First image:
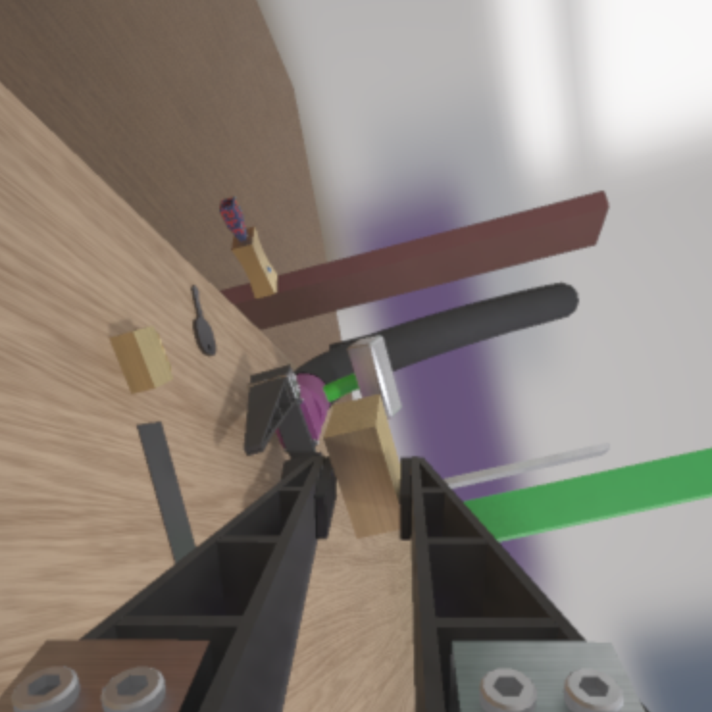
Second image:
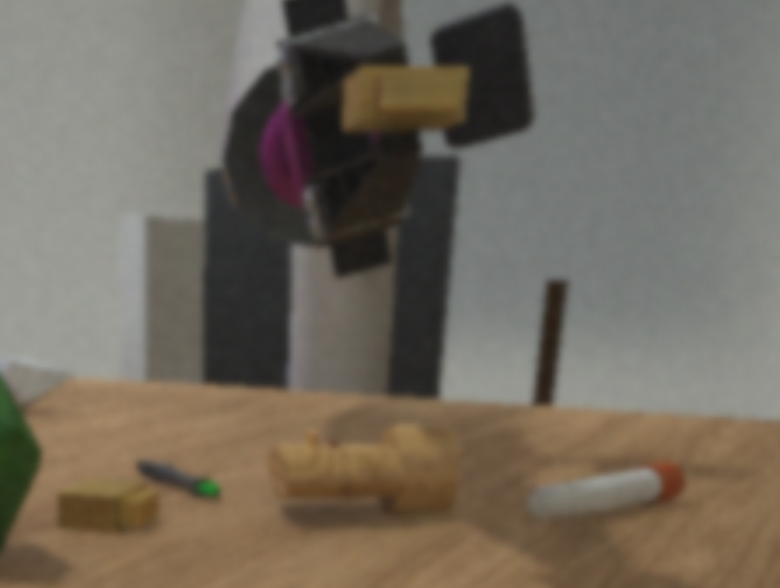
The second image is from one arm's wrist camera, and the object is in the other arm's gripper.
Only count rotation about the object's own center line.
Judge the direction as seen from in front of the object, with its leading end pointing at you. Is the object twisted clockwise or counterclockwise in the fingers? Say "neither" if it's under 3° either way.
Clockwise
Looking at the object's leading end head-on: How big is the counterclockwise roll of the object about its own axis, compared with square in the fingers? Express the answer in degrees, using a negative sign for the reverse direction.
-15
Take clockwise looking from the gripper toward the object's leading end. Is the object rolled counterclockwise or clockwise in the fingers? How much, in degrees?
15° counterclockwise
